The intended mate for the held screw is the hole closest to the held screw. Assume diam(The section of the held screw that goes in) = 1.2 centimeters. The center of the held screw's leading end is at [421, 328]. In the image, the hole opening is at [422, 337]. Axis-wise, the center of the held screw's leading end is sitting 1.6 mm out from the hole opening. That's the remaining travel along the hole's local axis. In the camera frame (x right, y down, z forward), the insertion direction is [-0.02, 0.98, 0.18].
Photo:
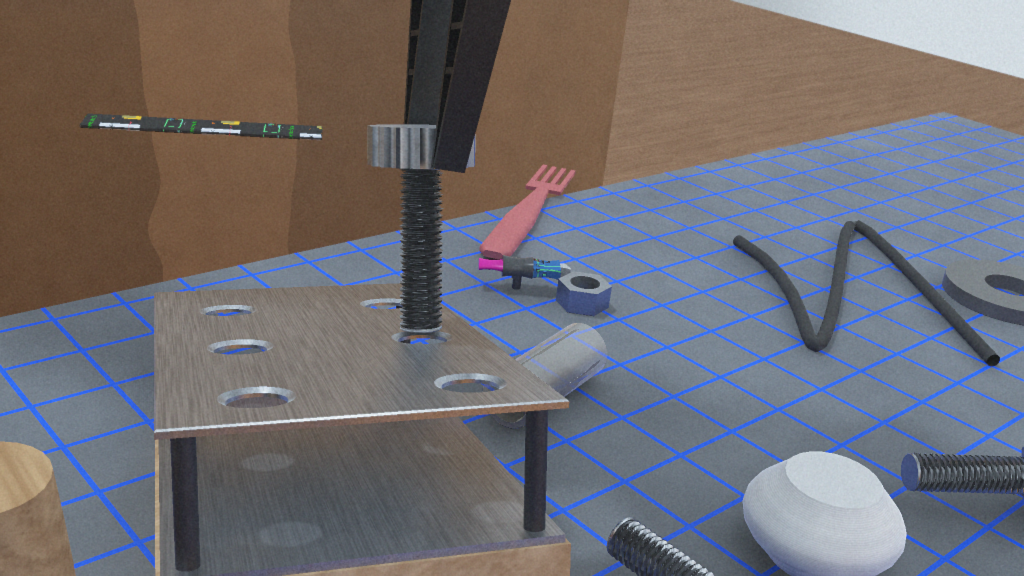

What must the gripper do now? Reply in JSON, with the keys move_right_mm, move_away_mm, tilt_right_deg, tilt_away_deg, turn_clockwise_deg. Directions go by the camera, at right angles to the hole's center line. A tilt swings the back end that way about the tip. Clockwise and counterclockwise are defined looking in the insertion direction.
{"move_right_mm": 0.4, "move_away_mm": -3.6, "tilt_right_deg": 0, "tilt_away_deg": 0, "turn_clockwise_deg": 0}

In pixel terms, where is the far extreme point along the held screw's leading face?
[421, 324]

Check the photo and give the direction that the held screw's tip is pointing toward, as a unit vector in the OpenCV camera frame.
[-0.02, 0.98, 0.18]

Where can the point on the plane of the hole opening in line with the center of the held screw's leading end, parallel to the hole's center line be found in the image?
[421, 334]
